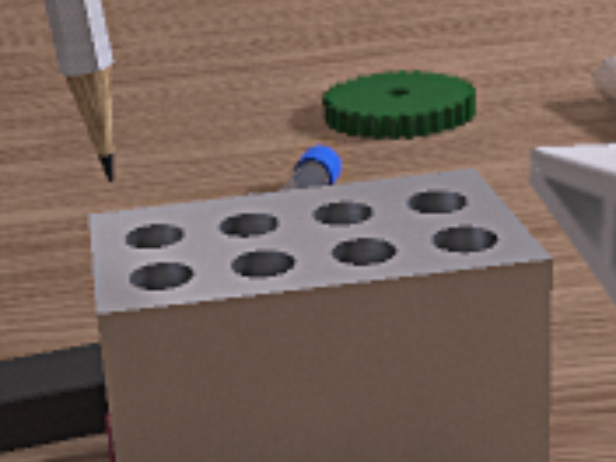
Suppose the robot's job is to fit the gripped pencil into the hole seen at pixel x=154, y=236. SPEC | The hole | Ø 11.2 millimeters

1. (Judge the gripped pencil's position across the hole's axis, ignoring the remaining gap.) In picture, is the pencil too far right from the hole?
No
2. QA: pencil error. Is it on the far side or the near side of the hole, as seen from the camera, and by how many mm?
Far side, 5 mm
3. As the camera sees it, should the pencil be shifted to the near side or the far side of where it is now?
the near side
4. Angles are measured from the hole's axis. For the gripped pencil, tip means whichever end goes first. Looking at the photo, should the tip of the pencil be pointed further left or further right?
It should be pointed further left.
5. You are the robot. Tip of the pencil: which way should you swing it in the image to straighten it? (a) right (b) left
b
